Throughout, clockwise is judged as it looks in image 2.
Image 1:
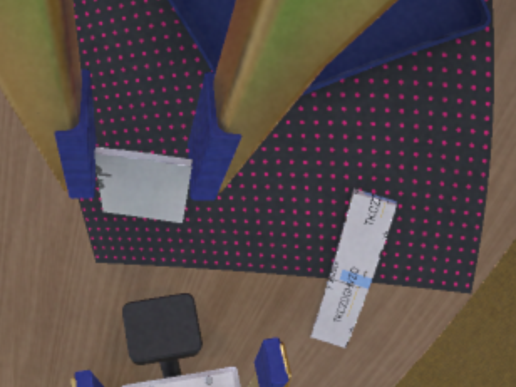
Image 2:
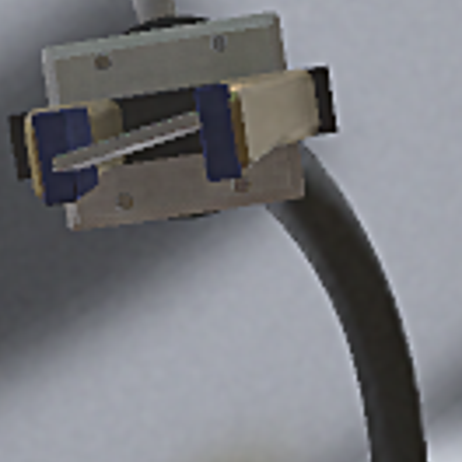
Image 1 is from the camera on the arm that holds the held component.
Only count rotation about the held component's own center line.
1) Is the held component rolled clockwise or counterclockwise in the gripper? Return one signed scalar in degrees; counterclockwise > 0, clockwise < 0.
10
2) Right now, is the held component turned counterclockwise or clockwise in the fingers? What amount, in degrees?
counterclockwise, 10°
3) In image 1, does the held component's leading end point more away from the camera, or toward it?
away
